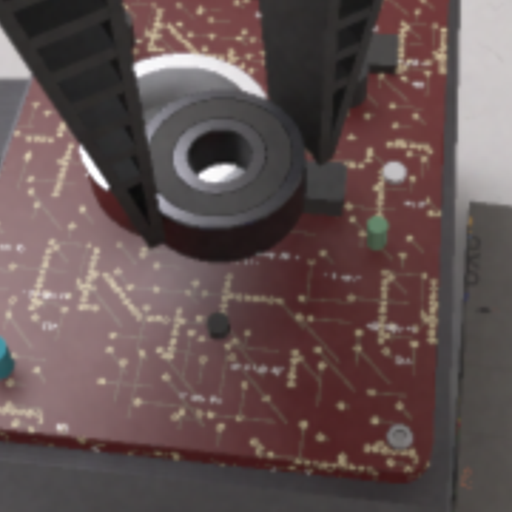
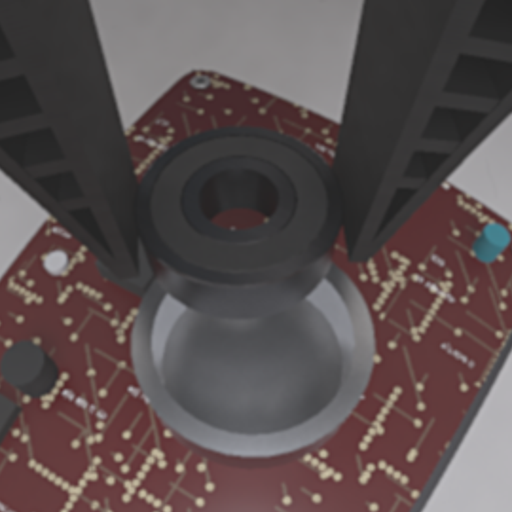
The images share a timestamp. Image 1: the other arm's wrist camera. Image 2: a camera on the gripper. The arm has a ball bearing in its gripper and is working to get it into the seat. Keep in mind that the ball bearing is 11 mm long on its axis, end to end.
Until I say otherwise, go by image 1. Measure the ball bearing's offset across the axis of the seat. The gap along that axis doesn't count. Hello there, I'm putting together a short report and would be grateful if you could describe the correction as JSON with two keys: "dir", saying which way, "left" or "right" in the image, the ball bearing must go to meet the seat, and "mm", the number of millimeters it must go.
{"dir": "left", "mm": 7}
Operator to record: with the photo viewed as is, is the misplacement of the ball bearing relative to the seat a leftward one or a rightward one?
Rightward
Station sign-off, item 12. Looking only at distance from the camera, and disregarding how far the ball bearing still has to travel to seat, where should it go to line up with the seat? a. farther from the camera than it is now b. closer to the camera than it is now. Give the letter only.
a
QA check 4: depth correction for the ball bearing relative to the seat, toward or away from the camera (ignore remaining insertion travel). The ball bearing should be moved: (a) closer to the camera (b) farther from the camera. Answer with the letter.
b
